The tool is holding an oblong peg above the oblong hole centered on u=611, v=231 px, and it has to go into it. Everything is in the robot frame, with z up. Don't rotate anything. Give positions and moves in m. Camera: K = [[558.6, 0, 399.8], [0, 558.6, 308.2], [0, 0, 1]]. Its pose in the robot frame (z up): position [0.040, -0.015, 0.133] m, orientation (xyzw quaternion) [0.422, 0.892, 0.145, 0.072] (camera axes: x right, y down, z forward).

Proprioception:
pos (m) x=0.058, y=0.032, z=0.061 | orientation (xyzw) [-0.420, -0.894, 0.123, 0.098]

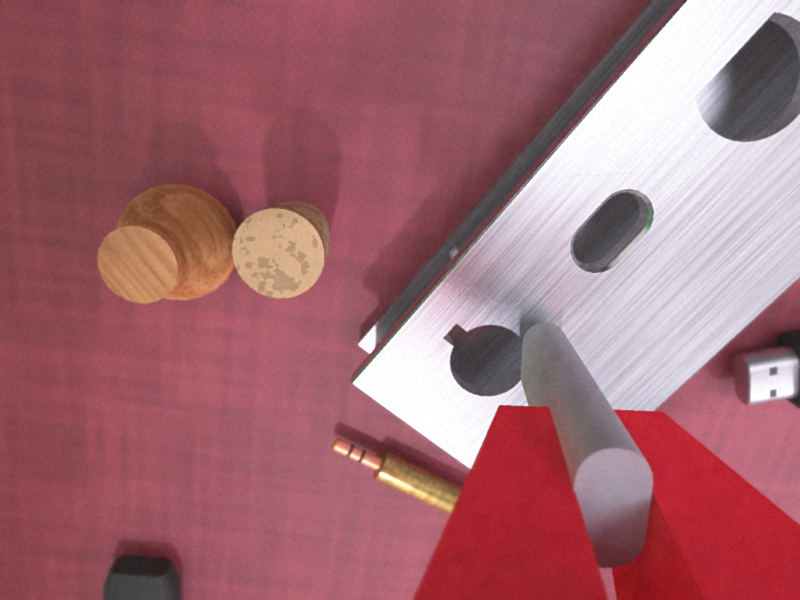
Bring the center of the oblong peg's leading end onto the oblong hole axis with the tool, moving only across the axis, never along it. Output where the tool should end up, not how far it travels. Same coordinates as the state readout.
x=0.031, y=0.026, z=0.061

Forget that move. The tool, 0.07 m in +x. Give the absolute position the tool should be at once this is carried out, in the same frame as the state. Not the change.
x=0.128, y=0.032, z=0.061
